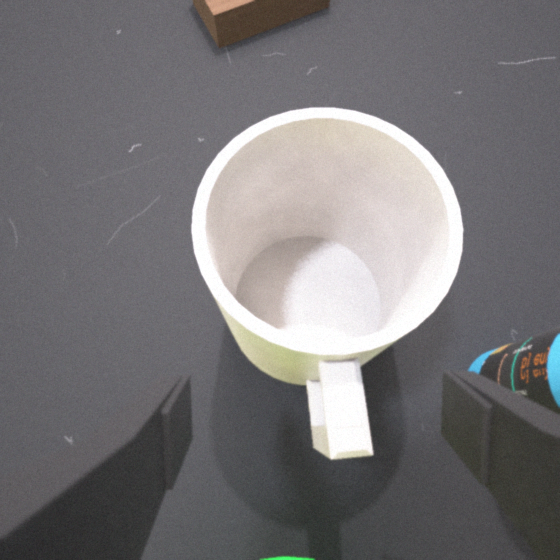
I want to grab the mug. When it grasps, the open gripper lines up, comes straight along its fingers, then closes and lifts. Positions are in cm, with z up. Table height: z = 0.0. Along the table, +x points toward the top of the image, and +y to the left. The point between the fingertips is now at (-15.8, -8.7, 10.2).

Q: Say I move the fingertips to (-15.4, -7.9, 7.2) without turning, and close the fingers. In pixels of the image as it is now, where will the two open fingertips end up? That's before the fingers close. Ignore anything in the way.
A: (185, 397) and (382, 394)

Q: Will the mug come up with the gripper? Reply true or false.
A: true
